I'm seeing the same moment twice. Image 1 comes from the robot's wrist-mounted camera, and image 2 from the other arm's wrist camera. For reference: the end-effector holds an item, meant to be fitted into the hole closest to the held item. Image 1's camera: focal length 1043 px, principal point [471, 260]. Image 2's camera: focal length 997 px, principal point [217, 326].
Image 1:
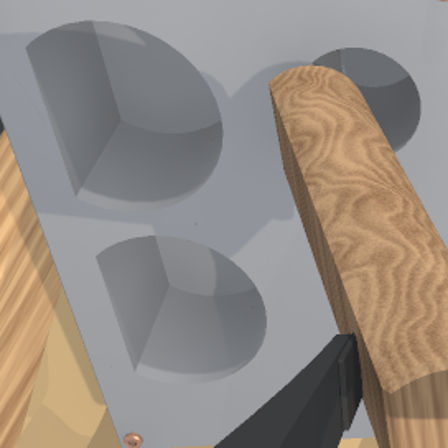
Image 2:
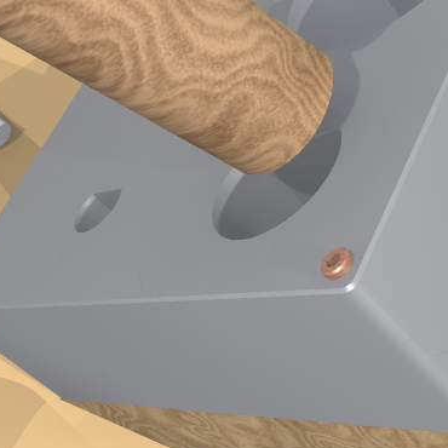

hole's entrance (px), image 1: [357, 106]
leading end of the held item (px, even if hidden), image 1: [308, 119]
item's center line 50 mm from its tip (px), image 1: [346, 209]
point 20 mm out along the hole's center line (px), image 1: [350, 142]
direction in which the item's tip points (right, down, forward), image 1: [-0.30, -0.51, 0.81]
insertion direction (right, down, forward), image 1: [0.00, -0.58, 0.82]
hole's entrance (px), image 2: [274, 175]
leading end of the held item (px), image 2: [279, 109]
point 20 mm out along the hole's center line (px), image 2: [214, 111]
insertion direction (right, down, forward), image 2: [0.63, 0.56, 0.54]
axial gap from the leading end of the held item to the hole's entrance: 7.0 mm
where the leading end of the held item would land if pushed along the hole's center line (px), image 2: [299, 131]
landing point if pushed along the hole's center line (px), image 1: [312, 107]

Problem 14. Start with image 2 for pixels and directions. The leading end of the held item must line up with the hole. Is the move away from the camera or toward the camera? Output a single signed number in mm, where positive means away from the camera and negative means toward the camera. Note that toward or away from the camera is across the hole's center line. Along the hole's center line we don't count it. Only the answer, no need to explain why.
-6.9

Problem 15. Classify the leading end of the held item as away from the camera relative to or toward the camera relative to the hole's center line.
away

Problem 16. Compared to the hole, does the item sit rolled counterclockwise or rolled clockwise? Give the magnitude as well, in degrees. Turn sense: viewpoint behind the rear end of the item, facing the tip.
clockwise, 1°

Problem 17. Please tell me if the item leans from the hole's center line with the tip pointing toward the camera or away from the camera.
away

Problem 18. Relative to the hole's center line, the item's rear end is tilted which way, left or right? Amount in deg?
left, 13°

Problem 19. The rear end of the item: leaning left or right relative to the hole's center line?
left

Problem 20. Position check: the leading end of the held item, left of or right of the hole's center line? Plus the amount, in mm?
right, 10.1 mm
